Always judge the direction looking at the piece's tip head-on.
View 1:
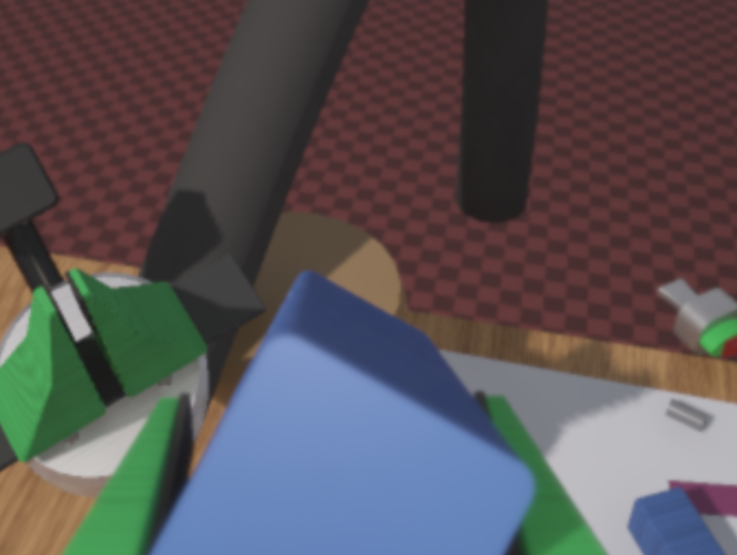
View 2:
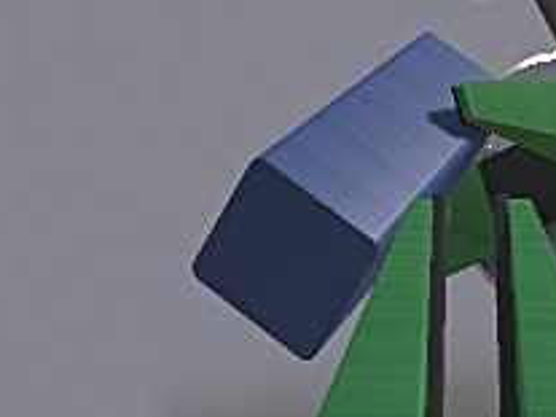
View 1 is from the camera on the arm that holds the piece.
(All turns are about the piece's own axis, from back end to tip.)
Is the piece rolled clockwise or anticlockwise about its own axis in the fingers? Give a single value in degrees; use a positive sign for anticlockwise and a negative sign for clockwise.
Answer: +29
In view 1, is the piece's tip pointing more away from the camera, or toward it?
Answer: Away
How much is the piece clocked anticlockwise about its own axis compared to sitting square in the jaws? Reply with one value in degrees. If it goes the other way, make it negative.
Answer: +29
